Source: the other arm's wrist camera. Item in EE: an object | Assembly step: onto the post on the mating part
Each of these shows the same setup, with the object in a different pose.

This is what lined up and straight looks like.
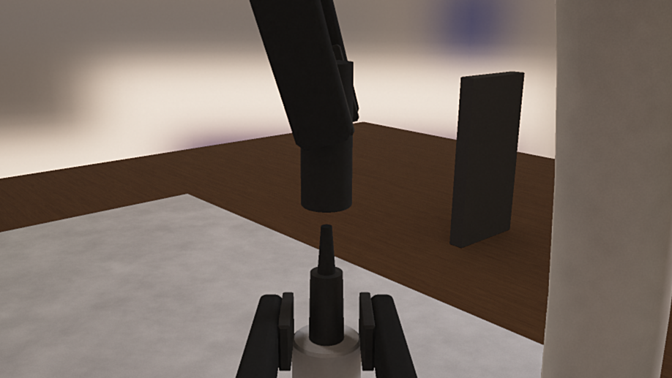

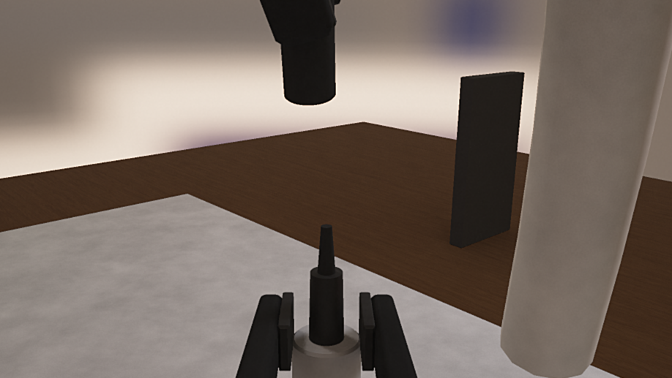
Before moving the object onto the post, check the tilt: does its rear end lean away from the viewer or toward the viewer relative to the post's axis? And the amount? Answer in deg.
Toward, 15°
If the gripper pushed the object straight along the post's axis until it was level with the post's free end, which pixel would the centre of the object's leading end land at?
(310, 220)

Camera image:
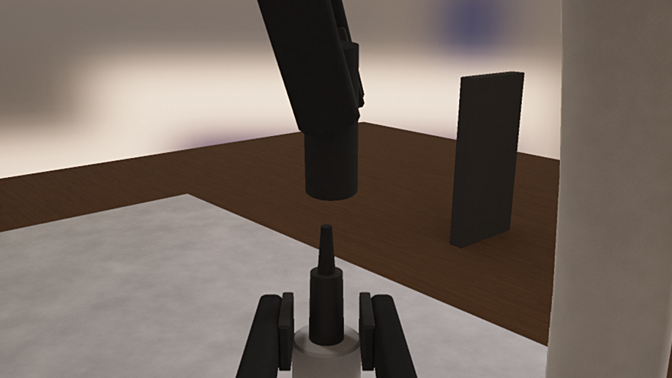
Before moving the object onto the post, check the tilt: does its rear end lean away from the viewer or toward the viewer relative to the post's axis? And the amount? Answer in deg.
Toward, 6°
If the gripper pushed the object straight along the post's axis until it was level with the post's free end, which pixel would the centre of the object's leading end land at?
(331, 230)

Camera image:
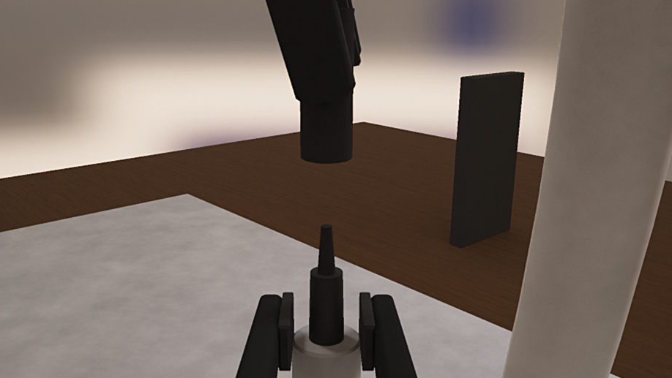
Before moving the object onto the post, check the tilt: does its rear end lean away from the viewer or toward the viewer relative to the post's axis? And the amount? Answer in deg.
0°
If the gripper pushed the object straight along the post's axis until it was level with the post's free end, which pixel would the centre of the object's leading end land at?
(326, 226)

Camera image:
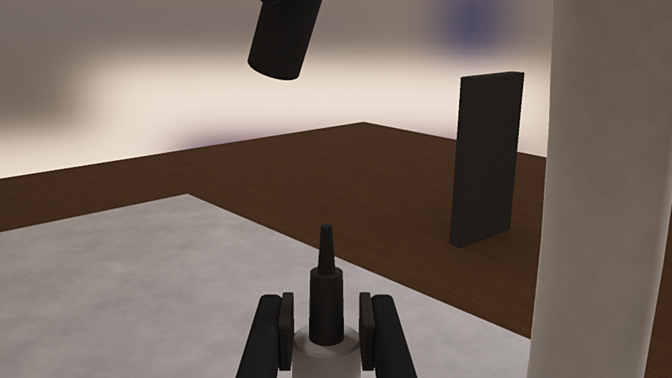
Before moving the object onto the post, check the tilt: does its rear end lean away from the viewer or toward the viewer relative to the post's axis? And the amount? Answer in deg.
Toward, 13°
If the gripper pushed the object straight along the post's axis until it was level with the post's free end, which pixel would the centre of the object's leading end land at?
(276, 223)

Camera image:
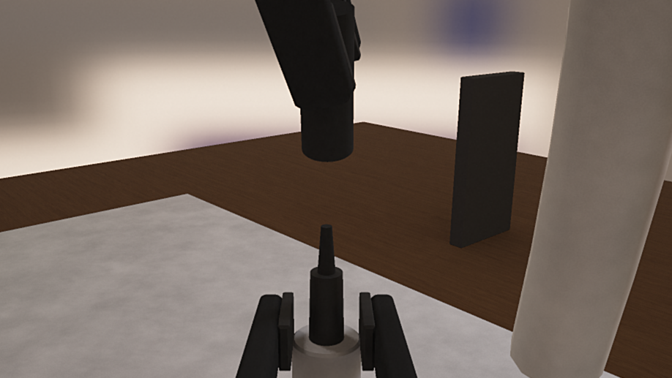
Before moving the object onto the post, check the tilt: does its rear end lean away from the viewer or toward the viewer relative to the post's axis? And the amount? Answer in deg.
Toward, 17°
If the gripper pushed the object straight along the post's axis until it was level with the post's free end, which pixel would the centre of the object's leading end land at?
(327, 223)

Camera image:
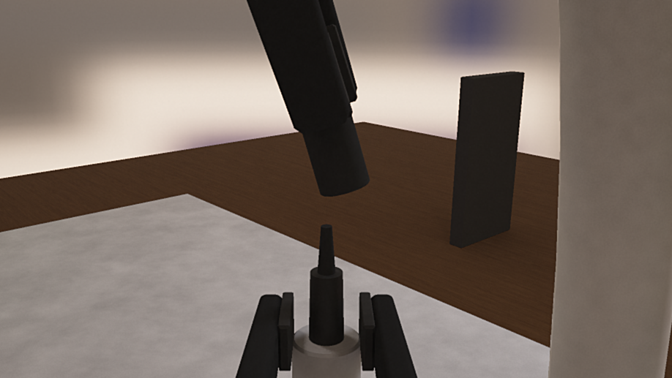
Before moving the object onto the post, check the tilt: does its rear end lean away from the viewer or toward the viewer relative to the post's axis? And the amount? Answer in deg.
Away, 3°
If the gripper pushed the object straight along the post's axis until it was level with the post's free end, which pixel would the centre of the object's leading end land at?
(345, 227)

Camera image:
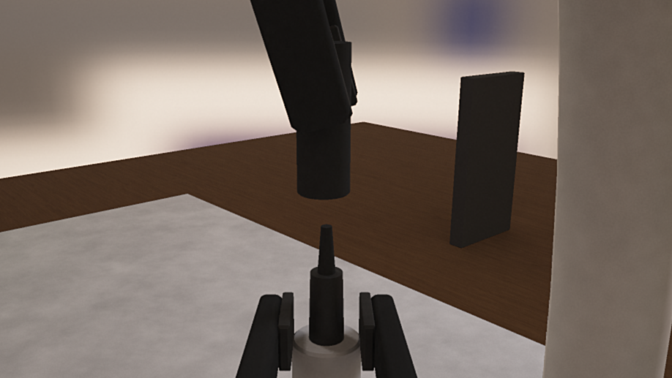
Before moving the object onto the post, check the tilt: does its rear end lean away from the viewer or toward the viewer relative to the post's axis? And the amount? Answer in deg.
0°
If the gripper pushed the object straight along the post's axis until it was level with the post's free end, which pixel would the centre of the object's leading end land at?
(323, 233)
